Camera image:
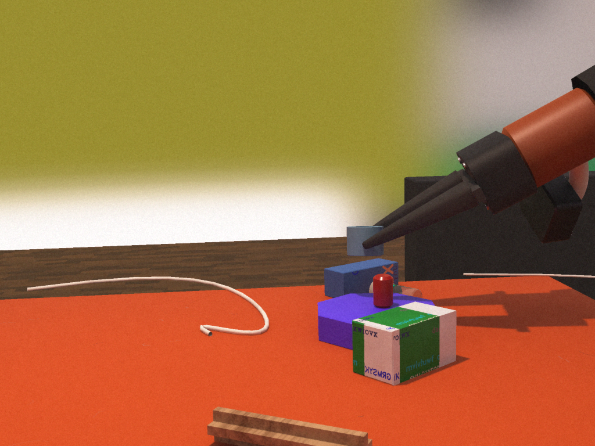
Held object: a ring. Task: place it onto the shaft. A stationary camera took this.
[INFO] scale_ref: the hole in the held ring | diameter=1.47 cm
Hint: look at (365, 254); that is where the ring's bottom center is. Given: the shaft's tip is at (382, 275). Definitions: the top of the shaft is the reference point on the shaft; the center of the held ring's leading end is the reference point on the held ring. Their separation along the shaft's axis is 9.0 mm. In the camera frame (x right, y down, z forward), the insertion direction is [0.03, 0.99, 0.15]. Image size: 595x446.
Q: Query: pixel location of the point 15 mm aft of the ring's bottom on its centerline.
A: (365, 234)

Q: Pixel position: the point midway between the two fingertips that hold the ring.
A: (363, 241)

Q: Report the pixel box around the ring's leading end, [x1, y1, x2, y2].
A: [347, 253, 383, 256]

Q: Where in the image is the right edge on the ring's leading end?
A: (383, 254)

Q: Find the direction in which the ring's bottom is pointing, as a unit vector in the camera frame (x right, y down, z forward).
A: [0.02, 1.00, 0.04]

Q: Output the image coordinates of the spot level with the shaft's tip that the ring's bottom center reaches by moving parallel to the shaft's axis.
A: (365, 266)

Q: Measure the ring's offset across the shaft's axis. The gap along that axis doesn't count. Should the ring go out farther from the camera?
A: No

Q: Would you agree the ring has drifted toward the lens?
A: No

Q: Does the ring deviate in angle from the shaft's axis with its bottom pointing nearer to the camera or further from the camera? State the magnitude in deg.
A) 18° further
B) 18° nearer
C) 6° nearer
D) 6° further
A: C

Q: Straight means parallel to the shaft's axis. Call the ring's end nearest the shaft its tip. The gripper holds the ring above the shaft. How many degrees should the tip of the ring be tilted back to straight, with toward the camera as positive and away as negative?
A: -6°

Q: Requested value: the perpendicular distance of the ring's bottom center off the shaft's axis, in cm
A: 3.3
